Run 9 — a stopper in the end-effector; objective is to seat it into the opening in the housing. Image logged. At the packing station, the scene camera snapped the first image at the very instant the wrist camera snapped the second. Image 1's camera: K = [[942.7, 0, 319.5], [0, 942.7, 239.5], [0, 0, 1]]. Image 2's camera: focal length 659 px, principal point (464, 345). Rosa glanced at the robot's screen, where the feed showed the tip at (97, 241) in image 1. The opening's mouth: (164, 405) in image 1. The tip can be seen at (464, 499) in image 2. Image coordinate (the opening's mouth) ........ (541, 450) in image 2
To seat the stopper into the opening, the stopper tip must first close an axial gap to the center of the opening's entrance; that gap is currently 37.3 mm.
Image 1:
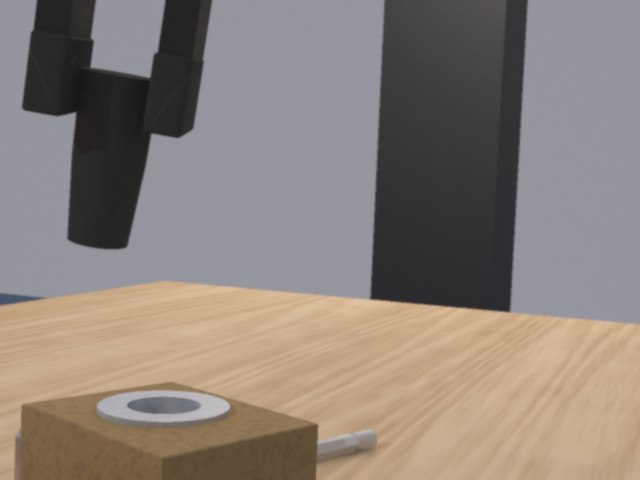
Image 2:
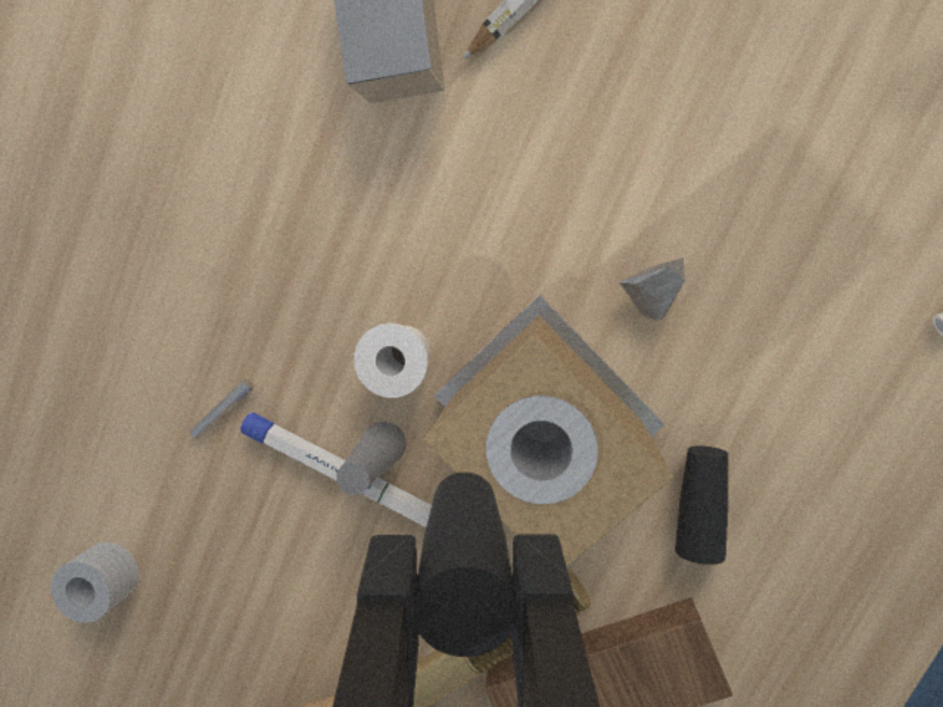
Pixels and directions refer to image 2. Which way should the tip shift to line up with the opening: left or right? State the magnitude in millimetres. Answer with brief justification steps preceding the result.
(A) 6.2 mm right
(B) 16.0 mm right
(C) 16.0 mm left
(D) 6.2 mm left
Tip at (464, 499), opening at (541, 450)
Gap along the axis ≈ 37.3 mm
Pushed straight in, it lands at (481, 450)
Its miss has a component of 58.3 px left
Scale that way ≈ 3.65 px/mm
Offset = 58.3 / 3.65 = 16.0 mm
Final answer: B

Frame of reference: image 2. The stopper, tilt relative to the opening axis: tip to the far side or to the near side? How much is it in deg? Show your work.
If it were straight, the stopper would be seen about 22° from end-on
It's seen about 28° from end-on
Its tail end leans 28 - 22 = 6° to the far side, so its tip points to the near side
Final answer: near side, 6 deg

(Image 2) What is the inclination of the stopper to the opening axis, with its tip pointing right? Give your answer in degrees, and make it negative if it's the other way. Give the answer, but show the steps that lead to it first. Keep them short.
Tip at (464, 499)
30 mm back along its center line: (464, 582)
If it were straight, that would be at (442, 561)
The difference has a component of 26.2 px right
At about 5.66 px/mm, that's 26.2 / 5.66 = 4.6 mm
Its tail end leans asin(4.6 / 30) = 9° that way, so its tip points left
Final answer: -9

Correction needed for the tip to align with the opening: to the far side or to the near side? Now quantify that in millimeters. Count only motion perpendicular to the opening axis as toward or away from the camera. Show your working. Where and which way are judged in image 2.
Image 2: tip at (464, 499), opening at (541, 450)
Image 1: tip at (97, 241), opening at (164, 405)
Let g be the gap along the axis, d the offset away from image 2's camera, and s the offset to the right in image 2
s ≈ -15.9 mm
In image 2 it looks 11.9 mm out along the axis: 0.29 g + 0.95 d + 0.14 s = 11.9
In image 1 it looks 36.6 mm out along the axis: 0.97 g - 0.22 d - 0.07 s = 36.6
Solving: g = 37.4 mm, d = 3.5 mm
Final answer: near side, 3.5 mm

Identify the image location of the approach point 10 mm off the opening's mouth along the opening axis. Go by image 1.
(165, 362)

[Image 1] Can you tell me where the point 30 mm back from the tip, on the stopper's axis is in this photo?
(116, 111)

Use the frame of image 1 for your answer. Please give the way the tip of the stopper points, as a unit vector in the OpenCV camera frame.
[-0.18, 0.97, 0.18]

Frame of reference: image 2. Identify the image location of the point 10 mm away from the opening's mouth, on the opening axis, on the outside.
(540, 462)

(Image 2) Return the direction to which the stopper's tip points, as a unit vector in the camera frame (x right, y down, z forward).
[0.00, -0.26, 0.96]

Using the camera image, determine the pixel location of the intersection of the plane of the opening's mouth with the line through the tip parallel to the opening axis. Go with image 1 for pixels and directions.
(92, 403)
